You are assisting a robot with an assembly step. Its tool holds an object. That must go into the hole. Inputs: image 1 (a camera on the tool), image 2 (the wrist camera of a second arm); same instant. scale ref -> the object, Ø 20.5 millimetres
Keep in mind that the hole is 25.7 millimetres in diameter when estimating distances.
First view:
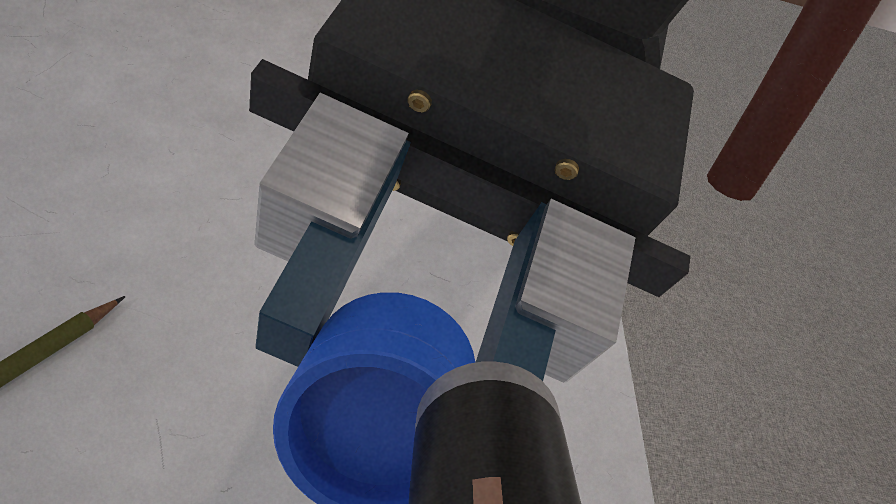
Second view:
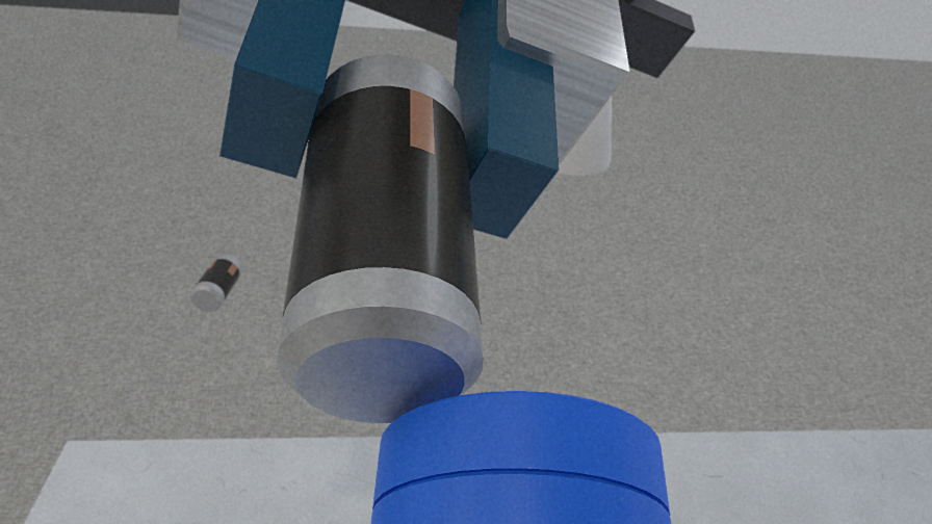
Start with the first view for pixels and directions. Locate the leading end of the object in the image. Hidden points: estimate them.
[487, 413]
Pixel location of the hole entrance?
[370, 442]
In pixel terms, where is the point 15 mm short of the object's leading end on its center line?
[492, 488]
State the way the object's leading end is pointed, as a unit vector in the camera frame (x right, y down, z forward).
[0.01, -0.39, 0.92]
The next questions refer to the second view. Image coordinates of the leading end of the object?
[381, 384]
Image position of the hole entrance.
[518, 450]
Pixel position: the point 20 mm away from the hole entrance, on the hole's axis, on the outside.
[517, 299]
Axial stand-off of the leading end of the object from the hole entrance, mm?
1.4 mm
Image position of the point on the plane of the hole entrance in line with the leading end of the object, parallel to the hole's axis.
[379, 397]
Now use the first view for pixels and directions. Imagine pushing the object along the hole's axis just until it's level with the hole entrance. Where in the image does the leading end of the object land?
[487, 408]
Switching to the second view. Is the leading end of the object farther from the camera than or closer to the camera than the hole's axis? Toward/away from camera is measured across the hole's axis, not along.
Closer
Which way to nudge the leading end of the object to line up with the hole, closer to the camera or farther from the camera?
Farther
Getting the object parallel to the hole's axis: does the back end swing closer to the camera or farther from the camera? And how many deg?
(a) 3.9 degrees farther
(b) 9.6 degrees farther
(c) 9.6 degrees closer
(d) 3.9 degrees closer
d
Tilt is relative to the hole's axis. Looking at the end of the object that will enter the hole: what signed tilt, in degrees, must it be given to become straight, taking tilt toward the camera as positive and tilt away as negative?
-3.9°
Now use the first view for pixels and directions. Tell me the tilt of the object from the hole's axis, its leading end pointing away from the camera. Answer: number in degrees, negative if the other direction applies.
-4.6
